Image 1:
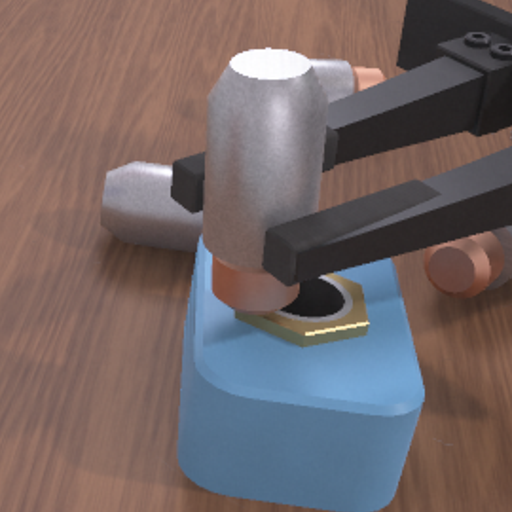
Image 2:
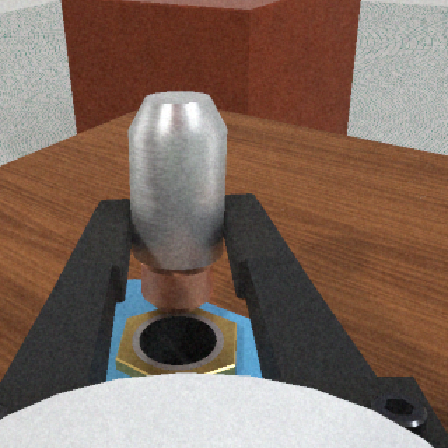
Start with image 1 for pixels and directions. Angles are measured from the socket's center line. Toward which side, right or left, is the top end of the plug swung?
left
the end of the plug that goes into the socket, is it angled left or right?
right
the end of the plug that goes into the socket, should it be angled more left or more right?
left
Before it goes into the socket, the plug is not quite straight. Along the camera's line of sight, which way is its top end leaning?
Toward the camera
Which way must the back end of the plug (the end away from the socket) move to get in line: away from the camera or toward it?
Away from the camera
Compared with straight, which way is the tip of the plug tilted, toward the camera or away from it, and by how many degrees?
Away from the camera, 3°
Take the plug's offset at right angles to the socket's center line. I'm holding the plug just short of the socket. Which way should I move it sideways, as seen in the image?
Right.
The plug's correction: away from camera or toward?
Away from the camera.
